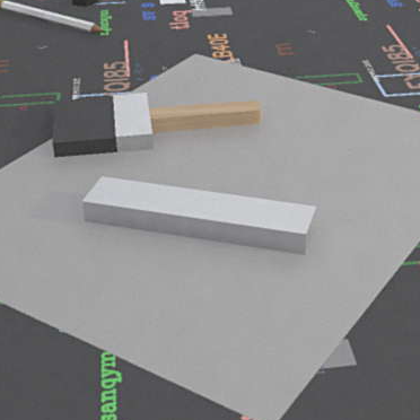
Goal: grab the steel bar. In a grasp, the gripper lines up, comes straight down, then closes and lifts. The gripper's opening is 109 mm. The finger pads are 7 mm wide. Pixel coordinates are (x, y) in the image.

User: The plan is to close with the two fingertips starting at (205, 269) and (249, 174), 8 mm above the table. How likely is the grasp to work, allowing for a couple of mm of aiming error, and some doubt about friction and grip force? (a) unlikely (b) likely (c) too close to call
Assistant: b
